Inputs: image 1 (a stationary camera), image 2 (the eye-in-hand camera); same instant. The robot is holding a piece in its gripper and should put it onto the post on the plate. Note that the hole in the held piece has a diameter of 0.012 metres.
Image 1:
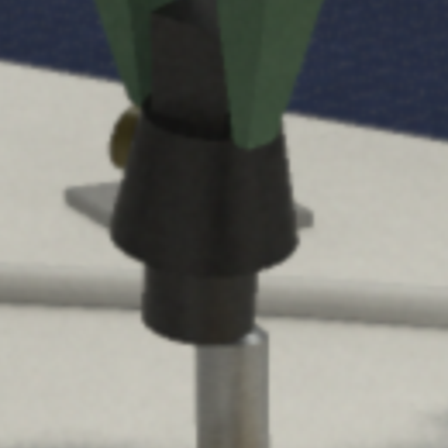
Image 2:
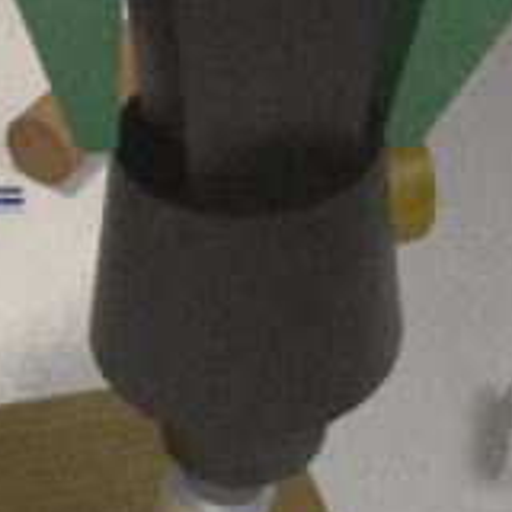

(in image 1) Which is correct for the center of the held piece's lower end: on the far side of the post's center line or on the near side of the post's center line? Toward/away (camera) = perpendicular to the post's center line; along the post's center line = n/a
Near side
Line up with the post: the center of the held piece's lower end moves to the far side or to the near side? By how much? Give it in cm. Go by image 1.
0.15 cm to the far side
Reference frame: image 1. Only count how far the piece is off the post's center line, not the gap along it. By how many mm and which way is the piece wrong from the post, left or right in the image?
4.9 mm left
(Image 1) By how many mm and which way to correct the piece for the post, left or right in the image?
4.9 mm right
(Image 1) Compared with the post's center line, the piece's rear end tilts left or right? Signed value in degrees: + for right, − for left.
+4
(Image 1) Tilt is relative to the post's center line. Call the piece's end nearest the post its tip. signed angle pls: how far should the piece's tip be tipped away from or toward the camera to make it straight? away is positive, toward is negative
-11°
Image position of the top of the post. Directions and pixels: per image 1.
(231, 328)
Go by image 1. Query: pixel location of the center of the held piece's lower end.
(197, 320)
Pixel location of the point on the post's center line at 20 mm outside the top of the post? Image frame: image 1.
(229, 197)
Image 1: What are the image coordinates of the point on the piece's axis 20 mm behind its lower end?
(206, 198)
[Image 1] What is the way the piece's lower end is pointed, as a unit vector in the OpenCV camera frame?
[-0.05, 0.88, 0.48]
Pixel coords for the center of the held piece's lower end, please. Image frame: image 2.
(242, 422)
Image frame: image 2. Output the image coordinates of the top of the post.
(223, 470)
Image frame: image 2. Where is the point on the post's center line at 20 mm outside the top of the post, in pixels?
(269, 335)
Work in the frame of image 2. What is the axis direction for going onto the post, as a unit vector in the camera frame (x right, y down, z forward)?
[-0.12, 0.56, 0.82]
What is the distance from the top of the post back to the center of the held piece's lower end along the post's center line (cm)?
0.17
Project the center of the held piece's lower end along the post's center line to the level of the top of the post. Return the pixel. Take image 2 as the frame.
(238, 433)
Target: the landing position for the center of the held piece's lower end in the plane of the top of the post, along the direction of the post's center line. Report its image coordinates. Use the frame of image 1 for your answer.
(198, 331)
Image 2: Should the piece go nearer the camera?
Yes
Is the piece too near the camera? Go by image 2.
No
